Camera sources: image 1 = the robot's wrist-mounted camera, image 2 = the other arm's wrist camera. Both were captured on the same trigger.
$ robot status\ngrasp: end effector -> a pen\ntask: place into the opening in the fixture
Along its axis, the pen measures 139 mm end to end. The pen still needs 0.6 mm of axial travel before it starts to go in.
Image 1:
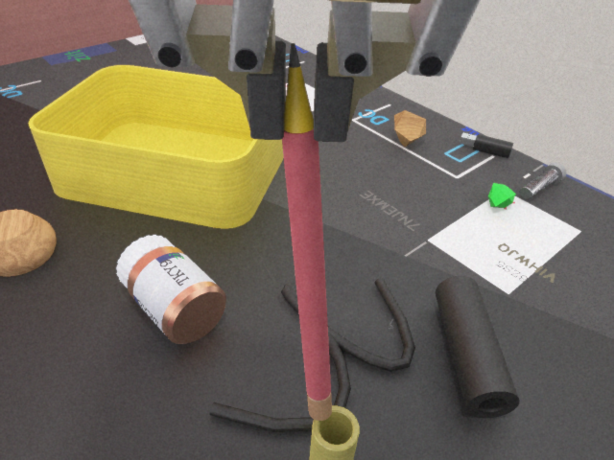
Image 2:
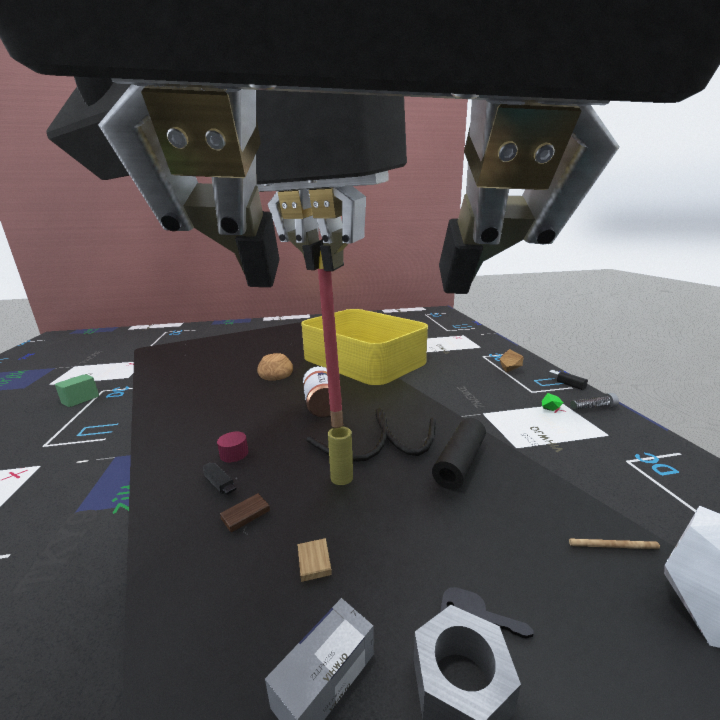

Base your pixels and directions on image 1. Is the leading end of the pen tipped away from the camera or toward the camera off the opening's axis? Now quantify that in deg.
Toward, 4°

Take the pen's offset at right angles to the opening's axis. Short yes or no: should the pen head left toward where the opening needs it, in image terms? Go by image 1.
No

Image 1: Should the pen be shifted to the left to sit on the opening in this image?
No

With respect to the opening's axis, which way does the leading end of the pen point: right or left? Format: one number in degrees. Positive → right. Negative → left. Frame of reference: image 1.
+6

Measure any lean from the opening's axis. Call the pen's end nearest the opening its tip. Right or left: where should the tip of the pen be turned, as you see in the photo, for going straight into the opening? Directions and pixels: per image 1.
left

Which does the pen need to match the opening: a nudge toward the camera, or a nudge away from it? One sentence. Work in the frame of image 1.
It needs a nudge toward the camera.
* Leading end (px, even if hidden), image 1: [320, 411]
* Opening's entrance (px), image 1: [335, 427]
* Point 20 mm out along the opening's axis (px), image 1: [340, 399]
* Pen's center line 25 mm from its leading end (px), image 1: [317, 370]
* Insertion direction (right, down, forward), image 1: [-0.04, 0.75, 0.66]
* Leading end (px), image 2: [337, 426]
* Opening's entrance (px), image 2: [339, 432]
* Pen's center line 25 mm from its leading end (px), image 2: [335, 395]
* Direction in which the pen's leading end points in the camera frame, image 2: [0.06, 0.97, 0.24]
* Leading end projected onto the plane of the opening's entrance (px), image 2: [337, 426]
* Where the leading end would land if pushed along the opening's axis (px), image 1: [320, 412]

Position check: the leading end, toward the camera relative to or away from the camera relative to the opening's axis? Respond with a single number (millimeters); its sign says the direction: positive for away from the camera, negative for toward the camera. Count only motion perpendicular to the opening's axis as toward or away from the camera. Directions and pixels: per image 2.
+8

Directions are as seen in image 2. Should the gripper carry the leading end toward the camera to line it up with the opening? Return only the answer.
Yes

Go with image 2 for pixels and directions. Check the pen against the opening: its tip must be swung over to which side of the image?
Left

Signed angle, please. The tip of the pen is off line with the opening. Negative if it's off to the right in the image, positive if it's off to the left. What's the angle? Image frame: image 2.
-2°
